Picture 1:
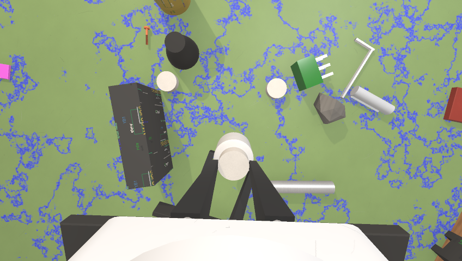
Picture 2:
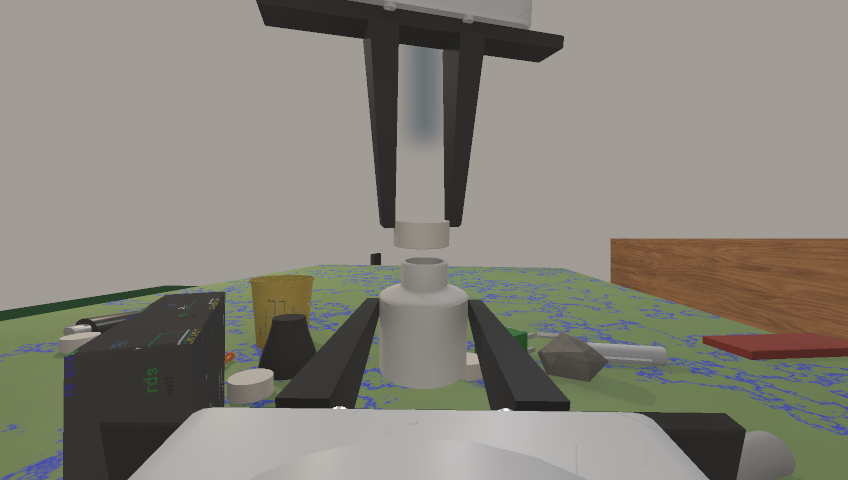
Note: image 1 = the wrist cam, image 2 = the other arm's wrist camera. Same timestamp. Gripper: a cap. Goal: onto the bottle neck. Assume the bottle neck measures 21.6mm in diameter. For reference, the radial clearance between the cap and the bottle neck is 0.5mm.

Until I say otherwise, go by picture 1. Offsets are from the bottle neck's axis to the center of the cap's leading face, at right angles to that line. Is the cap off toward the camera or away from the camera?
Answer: toward the camera
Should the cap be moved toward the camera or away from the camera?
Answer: away from the camera
